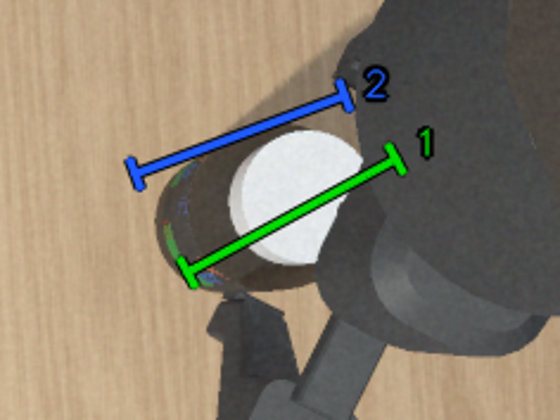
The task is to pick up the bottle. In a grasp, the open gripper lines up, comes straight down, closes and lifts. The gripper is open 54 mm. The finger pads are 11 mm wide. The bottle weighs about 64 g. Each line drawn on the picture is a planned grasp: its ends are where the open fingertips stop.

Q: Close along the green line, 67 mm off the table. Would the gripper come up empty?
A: No.
